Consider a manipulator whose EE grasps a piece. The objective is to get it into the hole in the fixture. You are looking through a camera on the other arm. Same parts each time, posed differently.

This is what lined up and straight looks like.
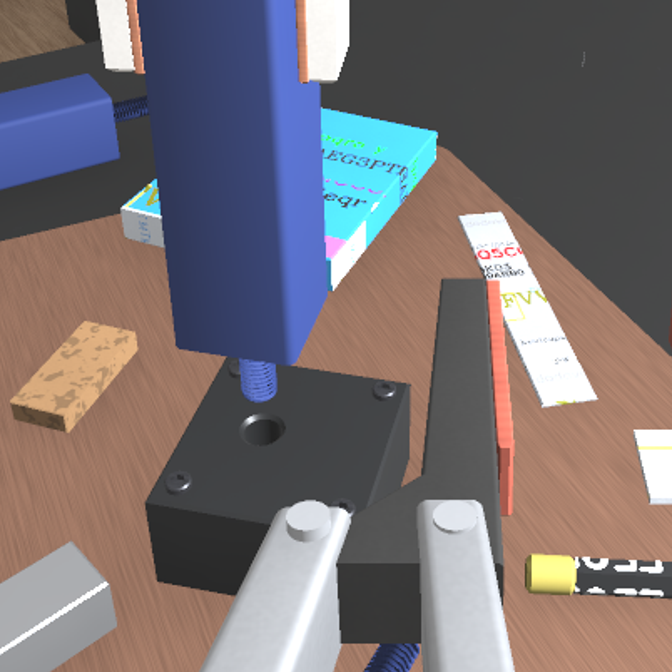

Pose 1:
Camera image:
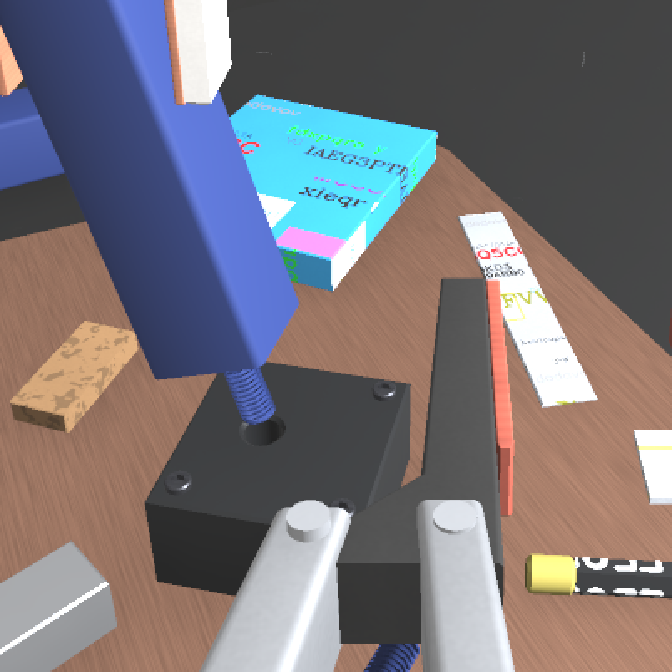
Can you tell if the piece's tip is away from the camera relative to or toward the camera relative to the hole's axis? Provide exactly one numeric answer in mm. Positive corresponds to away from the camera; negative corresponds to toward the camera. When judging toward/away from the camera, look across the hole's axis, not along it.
-1.3
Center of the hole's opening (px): [262, 429]

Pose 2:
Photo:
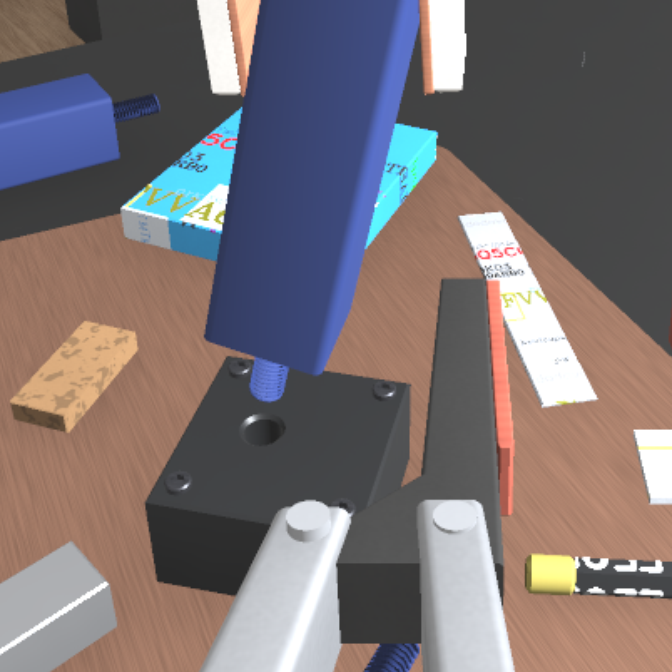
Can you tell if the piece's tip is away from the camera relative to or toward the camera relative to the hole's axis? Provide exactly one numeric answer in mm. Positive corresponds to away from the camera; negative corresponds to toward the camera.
+1.9
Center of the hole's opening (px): [262, 429]

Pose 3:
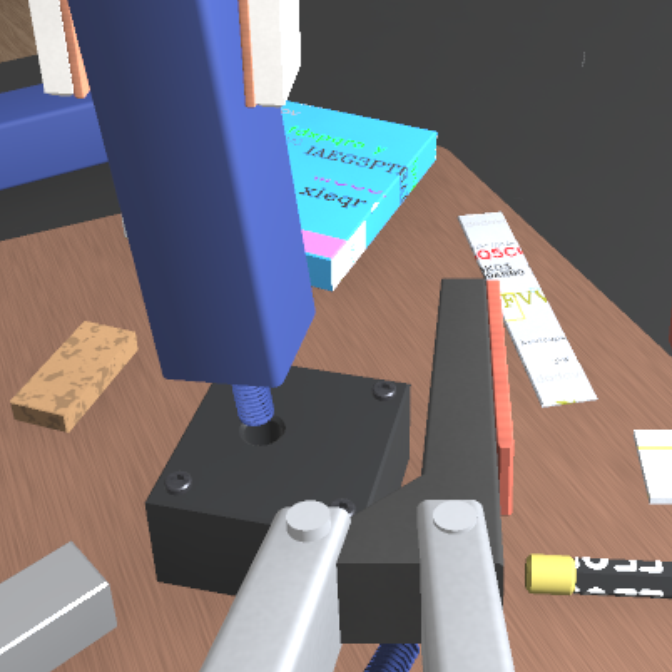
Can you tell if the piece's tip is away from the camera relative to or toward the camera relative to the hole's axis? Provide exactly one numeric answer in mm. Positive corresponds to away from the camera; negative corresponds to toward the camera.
-4.9
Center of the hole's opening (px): [262, 429]

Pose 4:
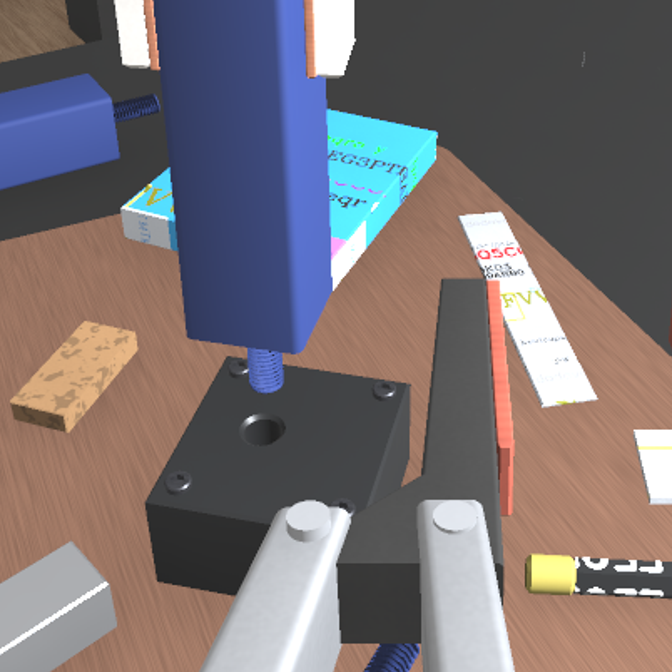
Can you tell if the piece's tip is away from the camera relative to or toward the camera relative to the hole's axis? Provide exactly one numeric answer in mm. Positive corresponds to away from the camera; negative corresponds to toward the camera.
+6.7
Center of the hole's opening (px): [262, 429]
